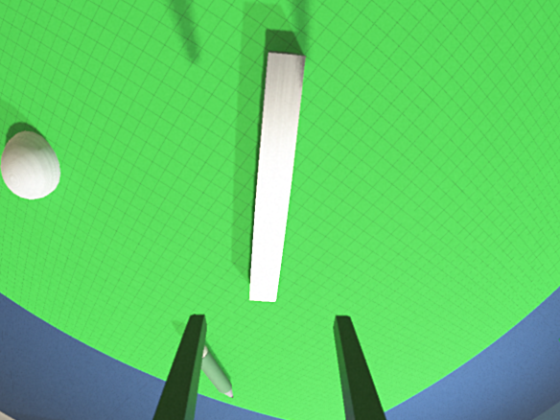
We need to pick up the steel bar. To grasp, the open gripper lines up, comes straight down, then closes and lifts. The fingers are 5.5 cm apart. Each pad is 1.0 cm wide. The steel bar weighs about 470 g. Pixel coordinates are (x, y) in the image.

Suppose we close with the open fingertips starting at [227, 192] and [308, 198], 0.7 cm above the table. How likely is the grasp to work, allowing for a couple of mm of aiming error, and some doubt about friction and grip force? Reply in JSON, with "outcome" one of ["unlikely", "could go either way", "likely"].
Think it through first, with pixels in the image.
Way in: clear.
The fingers overlap it by 0.8 cm from their tips.
Width at the pads: 2.0 cm
Once gripped, the pads press on it head-on.
Weight: about 470 g
Center of mass: [272, 195], 0.1 cm horizontally from the middle of where it's gripped
The pads can hold that.
Answer: {"outcome": "likely"}
